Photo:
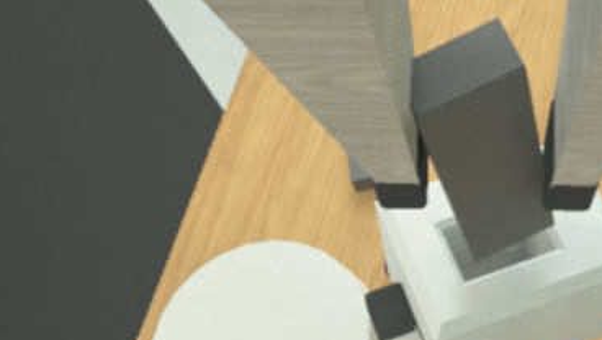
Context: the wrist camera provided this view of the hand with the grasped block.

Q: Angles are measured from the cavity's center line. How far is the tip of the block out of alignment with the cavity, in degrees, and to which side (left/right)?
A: 10.4 degrees, right

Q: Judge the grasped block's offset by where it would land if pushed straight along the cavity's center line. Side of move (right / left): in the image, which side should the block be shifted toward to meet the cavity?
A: Left

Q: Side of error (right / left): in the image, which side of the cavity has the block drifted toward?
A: Right

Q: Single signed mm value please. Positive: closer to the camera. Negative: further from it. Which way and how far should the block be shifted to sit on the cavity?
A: -1.6

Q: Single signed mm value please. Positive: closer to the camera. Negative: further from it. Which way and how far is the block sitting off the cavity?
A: 1.6

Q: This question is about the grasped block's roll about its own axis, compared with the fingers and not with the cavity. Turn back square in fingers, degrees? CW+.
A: +23.5°

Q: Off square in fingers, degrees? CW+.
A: -23.5°

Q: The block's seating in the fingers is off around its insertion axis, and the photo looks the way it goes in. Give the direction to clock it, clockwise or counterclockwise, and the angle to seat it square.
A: clockwise, 23.5°

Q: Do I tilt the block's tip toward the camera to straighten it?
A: Yes.

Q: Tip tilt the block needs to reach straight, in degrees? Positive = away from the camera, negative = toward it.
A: -5.6°

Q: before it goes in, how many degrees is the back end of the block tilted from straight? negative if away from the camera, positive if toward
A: +5.6°
